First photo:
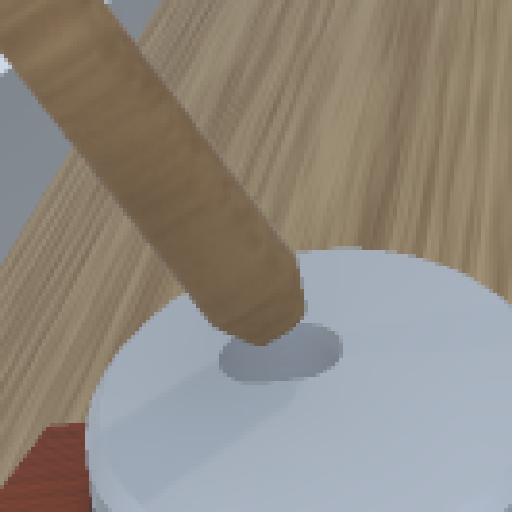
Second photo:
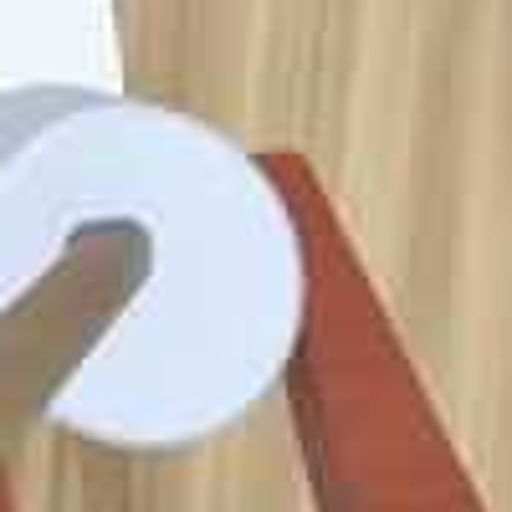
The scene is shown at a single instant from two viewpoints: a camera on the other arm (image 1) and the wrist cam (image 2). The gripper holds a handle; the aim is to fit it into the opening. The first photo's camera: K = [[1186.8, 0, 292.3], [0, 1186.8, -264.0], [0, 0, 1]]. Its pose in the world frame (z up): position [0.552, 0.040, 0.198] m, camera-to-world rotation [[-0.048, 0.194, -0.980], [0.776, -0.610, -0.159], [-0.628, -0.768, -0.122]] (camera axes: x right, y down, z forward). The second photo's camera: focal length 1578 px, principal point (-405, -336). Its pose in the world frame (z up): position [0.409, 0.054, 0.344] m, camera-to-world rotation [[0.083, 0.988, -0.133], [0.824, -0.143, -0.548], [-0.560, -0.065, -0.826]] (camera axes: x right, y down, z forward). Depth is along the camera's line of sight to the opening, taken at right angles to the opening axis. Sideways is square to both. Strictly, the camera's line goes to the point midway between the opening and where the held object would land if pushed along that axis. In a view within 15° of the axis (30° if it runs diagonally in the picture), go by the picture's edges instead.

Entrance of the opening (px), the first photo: (280, 352)
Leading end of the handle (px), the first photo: (279, 323)
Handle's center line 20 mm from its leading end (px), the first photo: (147, 150)
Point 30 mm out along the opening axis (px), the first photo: (243, 31)
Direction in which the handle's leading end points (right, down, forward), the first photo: [0.57, 0.81, 0.13]
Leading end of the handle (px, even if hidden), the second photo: (116, 253)
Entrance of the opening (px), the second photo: (109, 250)
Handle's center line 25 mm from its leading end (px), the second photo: (66, 309)
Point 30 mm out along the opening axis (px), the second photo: (192, 302)
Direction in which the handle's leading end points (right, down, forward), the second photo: [0.50, 0.08, 0.86]
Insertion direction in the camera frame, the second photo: [0.03, 0.19, 0.98]
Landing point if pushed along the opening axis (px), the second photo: (110, 249)
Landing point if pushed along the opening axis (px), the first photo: (282, 351)
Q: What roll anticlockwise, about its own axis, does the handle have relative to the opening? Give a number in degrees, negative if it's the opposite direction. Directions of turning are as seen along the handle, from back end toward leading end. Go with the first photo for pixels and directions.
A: -3
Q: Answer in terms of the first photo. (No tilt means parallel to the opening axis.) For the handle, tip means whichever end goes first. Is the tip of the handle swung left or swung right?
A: It's swung right.
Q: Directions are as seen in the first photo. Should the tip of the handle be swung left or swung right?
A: It should be swung left.
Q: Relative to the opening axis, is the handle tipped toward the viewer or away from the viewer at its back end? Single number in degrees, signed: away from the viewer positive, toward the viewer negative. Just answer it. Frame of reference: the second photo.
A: -22
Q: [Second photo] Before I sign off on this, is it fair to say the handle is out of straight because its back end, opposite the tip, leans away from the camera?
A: No
